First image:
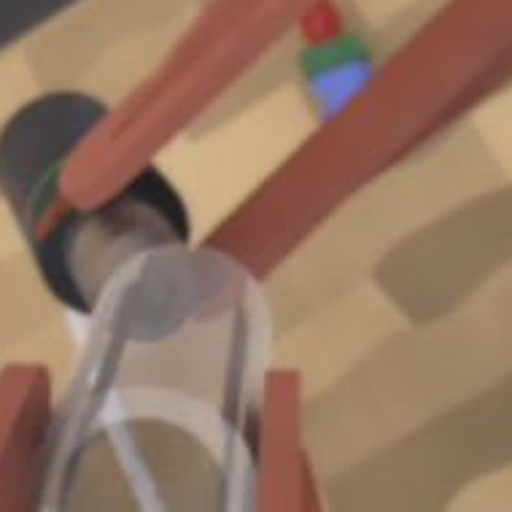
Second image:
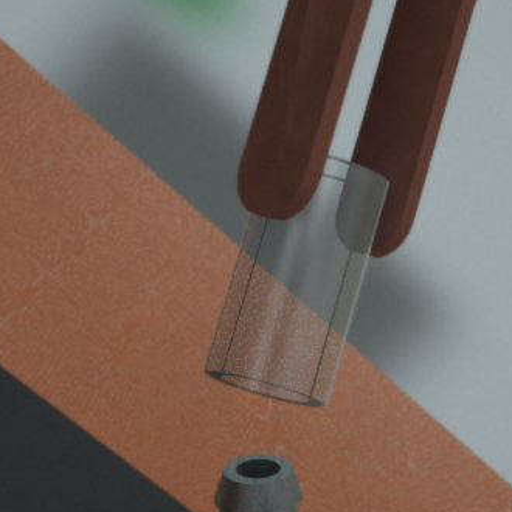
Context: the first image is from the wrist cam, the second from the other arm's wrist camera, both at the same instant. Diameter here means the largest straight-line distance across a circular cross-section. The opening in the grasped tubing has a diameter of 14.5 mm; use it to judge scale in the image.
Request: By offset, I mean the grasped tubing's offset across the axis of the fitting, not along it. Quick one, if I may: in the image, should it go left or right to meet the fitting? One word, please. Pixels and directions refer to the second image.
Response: left
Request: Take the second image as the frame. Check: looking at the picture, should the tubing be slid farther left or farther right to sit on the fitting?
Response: Farther left
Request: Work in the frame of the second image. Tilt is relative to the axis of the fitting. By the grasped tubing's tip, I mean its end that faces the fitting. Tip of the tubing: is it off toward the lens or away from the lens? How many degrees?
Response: Toward the lens, 13°
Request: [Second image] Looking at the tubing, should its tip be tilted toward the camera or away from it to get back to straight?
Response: away
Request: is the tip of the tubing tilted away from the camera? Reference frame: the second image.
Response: no
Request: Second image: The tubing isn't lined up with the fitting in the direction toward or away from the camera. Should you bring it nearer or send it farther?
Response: Farther
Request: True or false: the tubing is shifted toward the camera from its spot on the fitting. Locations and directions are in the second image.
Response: True
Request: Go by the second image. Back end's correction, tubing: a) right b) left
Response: b
